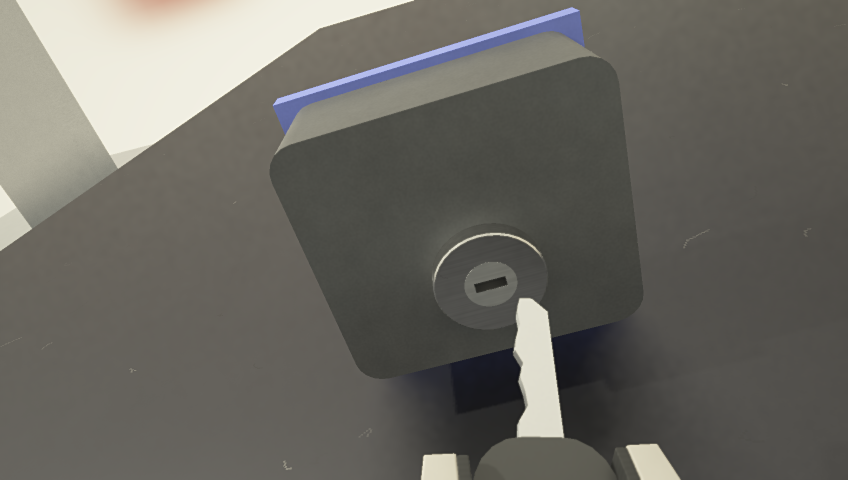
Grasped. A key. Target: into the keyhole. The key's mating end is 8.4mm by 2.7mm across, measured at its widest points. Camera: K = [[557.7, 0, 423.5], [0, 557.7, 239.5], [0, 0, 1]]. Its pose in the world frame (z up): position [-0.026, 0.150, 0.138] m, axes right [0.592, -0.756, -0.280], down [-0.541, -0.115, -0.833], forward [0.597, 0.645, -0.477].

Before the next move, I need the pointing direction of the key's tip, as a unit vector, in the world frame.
[0.79, 0.46, 0.41]
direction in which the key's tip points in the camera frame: [0.01, -0.82, 0.57]
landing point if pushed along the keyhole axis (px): [502, 235]
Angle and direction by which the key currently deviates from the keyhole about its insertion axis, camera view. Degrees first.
15° clockwise
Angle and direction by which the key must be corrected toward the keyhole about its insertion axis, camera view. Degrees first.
15° counterclockwise
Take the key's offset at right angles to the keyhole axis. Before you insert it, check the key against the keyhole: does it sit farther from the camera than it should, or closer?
Closer
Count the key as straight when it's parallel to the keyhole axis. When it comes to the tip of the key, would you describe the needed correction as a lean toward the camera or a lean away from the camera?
Away
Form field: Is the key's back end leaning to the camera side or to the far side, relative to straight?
The back end leans 24° to the far side.
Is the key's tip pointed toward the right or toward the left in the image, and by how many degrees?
Toward the right, 10°
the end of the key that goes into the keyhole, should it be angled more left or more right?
left
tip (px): [524, 301]
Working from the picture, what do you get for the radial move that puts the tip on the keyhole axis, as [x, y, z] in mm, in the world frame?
[-4.0, 4.7, -13.8]
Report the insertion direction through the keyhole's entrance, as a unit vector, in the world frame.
[0.76, 0.65, 0.00]
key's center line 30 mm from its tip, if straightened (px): [560, 408]
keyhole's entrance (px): [490, 284]
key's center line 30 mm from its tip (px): [540, 449]
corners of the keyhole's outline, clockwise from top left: [473, 284], [505, 275], [507, 284], [476, 293]
